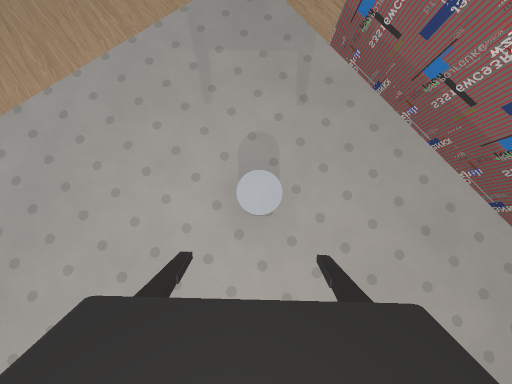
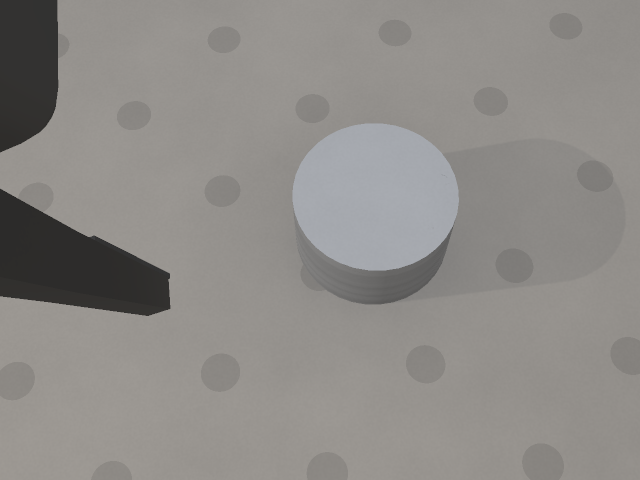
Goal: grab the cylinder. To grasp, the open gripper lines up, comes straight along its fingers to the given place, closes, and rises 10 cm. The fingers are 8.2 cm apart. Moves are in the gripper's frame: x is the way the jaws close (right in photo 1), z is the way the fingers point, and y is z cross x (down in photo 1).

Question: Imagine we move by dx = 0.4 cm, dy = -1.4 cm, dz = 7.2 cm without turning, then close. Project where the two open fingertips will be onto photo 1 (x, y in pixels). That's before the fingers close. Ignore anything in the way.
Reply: (219, 201) and (299, 203)

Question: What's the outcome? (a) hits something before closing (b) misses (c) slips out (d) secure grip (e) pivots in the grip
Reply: d

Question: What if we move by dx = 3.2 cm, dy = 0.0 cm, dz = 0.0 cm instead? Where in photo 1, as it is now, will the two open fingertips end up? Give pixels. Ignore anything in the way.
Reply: (240, 255) and (364, 258)

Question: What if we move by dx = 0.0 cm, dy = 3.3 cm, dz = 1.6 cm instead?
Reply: (202, 278) and (305, 280)

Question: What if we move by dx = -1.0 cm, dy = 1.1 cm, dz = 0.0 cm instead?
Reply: (179, 268) and (300, 271)

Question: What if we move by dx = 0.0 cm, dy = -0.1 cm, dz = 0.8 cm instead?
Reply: (196, 246) and (313, 249)
